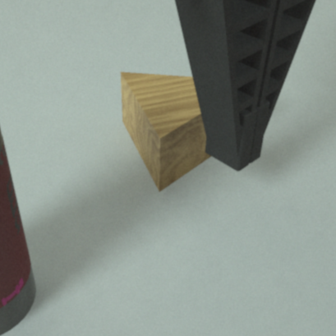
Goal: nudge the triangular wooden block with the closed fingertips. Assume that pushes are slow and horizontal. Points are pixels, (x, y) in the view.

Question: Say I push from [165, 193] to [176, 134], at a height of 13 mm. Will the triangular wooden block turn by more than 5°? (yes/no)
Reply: yes
